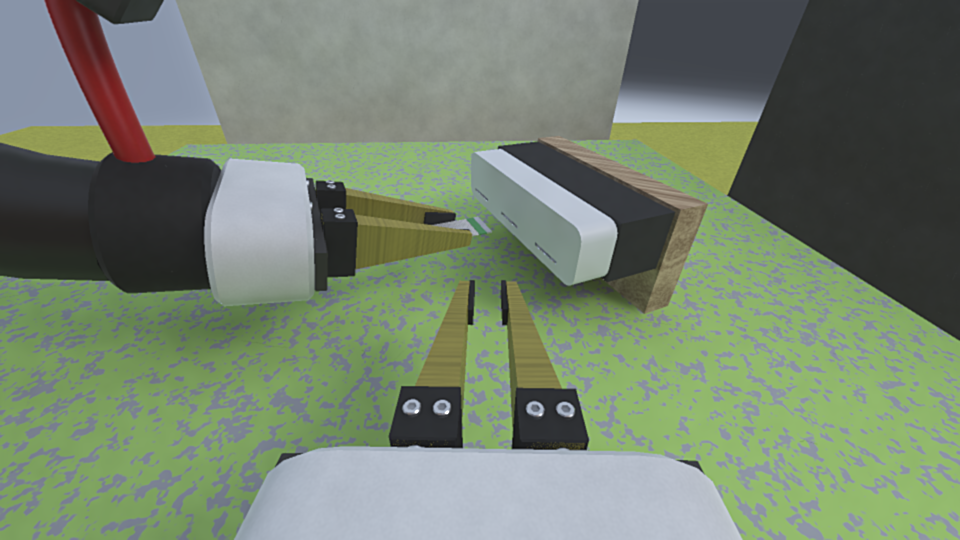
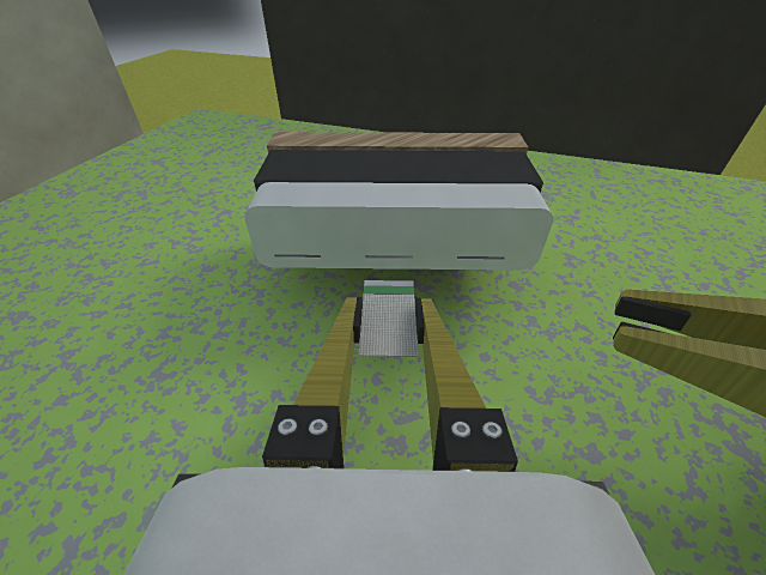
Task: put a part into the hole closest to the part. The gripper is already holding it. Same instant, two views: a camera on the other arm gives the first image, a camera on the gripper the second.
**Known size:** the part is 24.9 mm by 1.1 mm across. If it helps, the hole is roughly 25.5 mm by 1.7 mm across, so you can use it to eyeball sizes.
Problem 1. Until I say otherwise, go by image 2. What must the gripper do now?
It's lined up and straight, so guide it straight in.
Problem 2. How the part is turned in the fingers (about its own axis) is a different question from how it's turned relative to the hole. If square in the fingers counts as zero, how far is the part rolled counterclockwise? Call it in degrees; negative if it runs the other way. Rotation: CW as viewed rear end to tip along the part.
0.0
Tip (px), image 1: (484, 224)
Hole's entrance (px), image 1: (509, 219)
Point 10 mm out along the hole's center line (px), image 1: (497, 222)
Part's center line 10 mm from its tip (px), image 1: (472, 226)
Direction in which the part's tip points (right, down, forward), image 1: [0.92, -0.21, 0.34]
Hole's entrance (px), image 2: (388, 257)
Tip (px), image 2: (388, 281)
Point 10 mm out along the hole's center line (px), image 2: (388, 268)
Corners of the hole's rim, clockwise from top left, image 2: (365, 255), (412, 256), (412, 258), (365, 258)
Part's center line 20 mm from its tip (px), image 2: (388, 309)
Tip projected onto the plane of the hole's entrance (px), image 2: (388, 257)
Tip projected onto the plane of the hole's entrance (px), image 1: (509, 219)
